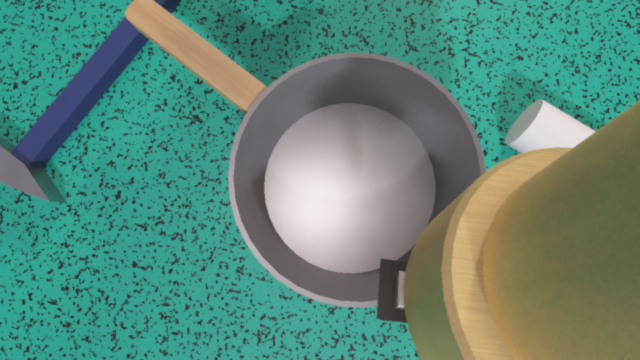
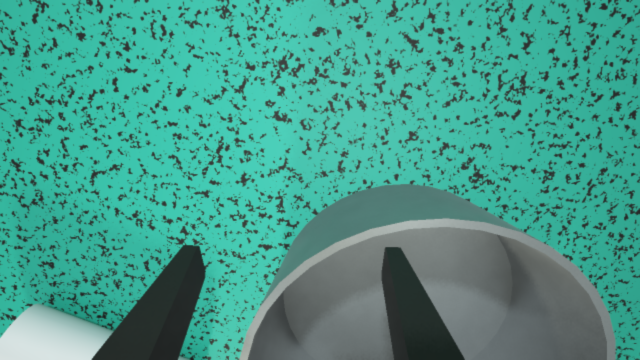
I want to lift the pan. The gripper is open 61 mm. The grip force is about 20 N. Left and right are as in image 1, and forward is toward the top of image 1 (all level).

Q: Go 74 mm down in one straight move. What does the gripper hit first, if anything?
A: The pan
